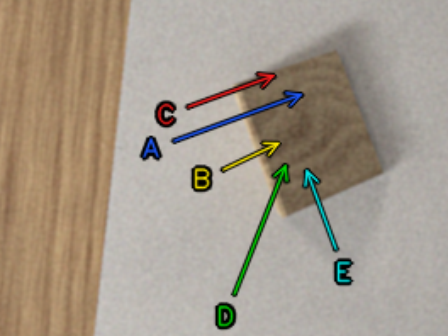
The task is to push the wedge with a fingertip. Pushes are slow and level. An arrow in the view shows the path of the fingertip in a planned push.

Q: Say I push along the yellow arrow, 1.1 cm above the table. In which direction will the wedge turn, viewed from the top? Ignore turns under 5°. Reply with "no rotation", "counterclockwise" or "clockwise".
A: no rotation
